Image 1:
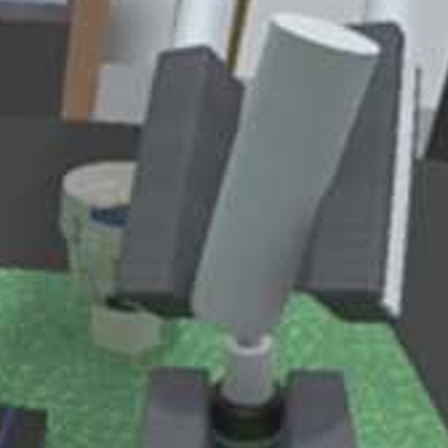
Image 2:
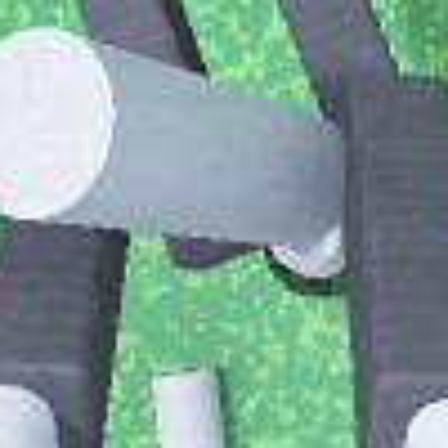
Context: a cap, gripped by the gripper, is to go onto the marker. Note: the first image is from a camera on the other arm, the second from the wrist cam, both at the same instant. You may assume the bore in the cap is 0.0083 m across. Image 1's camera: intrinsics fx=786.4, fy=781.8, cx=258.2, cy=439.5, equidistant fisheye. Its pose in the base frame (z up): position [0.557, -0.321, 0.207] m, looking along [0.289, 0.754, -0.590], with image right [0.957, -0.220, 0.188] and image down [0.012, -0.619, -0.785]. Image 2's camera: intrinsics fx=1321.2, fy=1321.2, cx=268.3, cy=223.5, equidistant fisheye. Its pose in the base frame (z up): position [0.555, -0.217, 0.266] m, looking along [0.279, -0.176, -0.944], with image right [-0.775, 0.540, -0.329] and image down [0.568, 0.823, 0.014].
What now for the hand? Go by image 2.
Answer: Swing the cap's back end 15° to the right, pivoting on its leading end. Move the cap 4 mm toward the bottom of the picture. Then slide it straight on.

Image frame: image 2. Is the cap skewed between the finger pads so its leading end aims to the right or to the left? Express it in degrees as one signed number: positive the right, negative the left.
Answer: 27
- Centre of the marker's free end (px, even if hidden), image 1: (249, 308)
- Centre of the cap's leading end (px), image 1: (235, 312)
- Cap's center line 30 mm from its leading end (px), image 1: (307, 87)
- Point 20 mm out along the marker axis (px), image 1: (252, 160)
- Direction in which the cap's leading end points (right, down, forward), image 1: [-0.27, 0.70, 0.66]
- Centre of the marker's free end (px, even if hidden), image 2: (293, 229)
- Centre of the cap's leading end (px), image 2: (293, 178)
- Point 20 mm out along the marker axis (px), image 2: (242, 207)
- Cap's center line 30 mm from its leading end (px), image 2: (92, 135)
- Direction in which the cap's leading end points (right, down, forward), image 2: [0.44, 0.06, 0.90]
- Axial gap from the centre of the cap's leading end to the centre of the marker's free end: 2 mm
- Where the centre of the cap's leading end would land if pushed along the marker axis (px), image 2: (297, 180)
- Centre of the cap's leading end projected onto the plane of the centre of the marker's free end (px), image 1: (234, 322)
